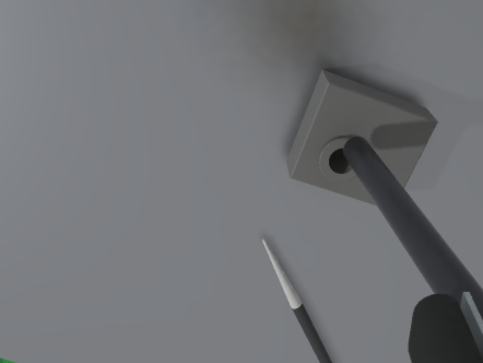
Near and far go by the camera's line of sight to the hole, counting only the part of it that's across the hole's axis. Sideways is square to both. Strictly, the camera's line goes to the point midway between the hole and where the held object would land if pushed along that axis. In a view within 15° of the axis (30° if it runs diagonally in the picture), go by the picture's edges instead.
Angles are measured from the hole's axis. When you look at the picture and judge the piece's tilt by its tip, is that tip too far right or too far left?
The tip is too far left.

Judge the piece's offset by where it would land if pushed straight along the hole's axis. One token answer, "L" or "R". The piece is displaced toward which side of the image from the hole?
R

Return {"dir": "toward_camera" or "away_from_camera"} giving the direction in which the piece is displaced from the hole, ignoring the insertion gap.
{"dir": "toward_camera"}

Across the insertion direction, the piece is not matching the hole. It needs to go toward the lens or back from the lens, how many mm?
Back from the lens, 5 mm.

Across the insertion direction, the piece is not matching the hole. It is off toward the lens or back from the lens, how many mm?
Toward the lens, 5 mm.
